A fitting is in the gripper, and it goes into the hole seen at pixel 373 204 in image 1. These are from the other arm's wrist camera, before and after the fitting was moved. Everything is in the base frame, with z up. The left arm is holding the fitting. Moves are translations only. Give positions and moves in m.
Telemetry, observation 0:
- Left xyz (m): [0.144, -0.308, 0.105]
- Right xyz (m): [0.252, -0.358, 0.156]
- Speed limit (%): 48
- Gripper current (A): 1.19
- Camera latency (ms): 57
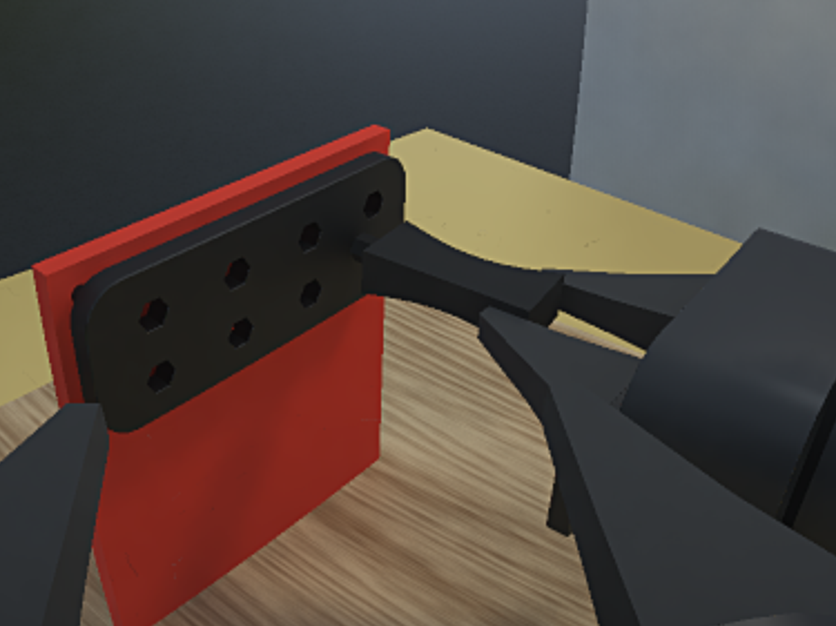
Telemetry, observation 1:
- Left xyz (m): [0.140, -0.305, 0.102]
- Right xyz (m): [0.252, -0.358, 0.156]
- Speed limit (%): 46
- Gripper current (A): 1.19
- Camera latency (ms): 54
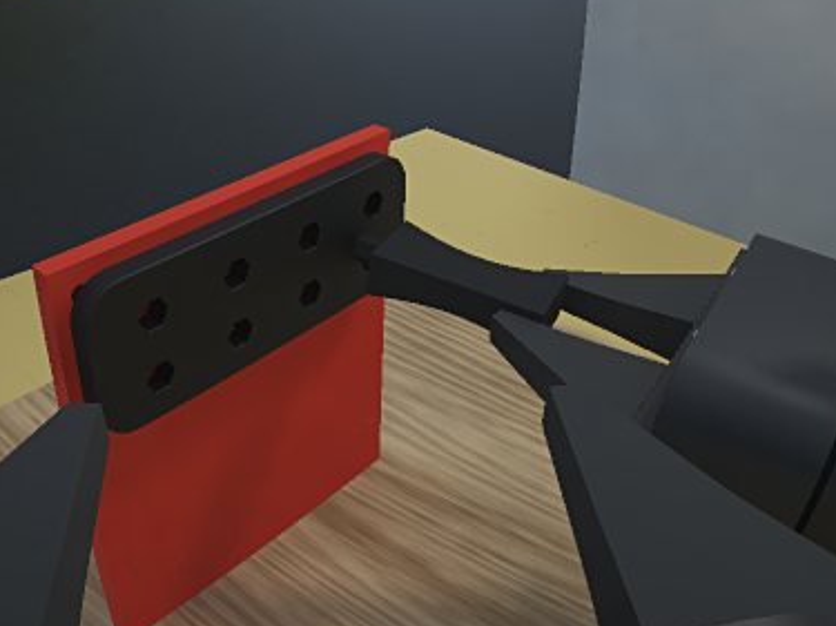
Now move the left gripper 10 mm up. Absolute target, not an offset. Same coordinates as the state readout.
[0.140, -0.305, 0.112]
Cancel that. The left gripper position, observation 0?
[0.144, -0.308, 0.105]
